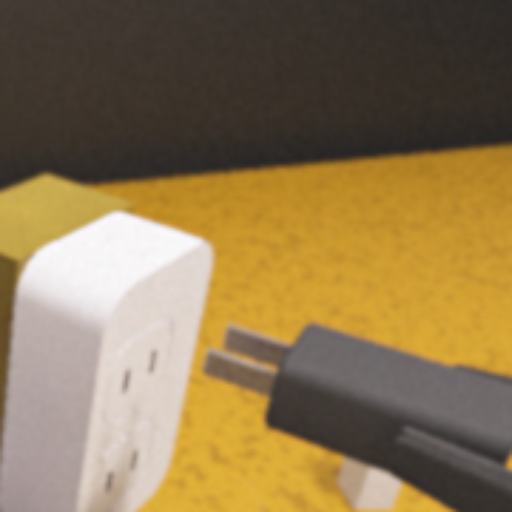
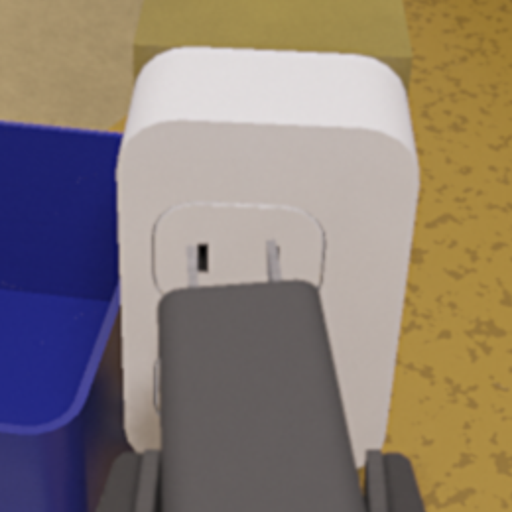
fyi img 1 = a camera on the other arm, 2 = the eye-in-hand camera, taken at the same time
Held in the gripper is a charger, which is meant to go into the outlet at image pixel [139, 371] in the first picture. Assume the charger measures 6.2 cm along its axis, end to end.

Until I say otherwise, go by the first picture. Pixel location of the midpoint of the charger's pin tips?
[215, 348]
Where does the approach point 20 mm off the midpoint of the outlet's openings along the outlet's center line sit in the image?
[211, 403]
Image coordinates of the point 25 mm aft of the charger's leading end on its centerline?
[324, 386]
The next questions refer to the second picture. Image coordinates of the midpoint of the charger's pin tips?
[231, 256]
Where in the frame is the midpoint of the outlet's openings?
[238, 259]
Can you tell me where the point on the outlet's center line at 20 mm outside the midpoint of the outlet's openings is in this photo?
[233, 335]
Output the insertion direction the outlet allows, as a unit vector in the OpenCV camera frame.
[0.00, -0.52, 0.85]
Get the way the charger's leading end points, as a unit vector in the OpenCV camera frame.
[-0.12, -0.53, 0.84]
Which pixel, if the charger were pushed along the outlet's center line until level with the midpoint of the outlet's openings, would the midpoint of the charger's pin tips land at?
[235, 190]
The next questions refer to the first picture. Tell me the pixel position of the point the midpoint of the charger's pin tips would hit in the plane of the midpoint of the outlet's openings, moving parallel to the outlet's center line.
[147, 320]
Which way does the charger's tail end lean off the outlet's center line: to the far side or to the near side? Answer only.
Far side
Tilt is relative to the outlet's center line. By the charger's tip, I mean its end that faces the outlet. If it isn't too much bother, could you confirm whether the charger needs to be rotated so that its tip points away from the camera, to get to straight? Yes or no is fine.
Yes
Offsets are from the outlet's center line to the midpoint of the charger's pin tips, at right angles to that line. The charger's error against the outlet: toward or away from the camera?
Toward
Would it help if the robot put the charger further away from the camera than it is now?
Yes
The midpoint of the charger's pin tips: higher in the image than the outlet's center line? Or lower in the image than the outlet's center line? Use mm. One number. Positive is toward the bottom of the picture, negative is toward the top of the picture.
-12
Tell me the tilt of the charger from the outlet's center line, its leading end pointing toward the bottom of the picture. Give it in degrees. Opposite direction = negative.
+3
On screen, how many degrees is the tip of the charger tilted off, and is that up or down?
3°, down
